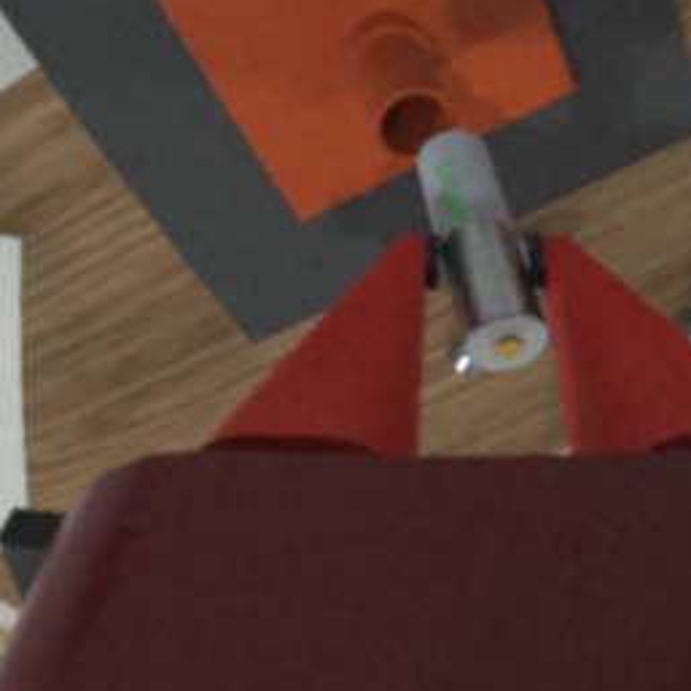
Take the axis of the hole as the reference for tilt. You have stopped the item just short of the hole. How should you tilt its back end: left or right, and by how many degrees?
Right, 5°

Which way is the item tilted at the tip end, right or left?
Right

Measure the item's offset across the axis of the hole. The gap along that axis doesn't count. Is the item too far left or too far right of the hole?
right

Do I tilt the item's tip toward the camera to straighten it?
No.

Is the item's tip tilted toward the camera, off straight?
Yes.

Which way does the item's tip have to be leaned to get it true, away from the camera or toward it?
Away

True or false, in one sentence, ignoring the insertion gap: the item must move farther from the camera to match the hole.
False, it must not move farther from the camera.

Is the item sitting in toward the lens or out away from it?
out
